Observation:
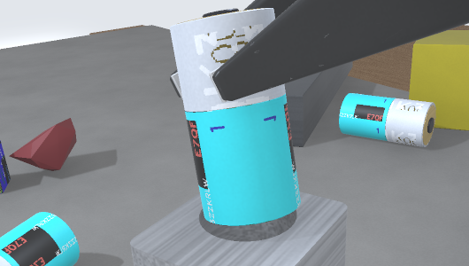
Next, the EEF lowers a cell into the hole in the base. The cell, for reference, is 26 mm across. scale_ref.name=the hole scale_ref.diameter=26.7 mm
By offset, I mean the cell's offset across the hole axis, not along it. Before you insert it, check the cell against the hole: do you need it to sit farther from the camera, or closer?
Farther
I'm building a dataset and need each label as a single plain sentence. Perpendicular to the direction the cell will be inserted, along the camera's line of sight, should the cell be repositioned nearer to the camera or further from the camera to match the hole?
It should be repositioned further from the camera.
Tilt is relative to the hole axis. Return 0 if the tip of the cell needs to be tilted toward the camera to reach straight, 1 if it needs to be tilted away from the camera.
1
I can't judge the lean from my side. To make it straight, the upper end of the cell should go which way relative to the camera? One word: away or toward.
toward
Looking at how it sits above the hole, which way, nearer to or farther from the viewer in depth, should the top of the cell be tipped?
Toward the viewer
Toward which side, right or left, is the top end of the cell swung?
left
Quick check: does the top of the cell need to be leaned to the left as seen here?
No.
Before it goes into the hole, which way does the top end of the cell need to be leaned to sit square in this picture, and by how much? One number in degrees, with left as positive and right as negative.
-6°
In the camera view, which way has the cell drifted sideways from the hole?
To the right
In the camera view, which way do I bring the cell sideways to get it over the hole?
To the left
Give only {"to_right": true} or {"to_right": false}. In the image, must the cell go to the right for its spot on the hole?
{"to_right": false}
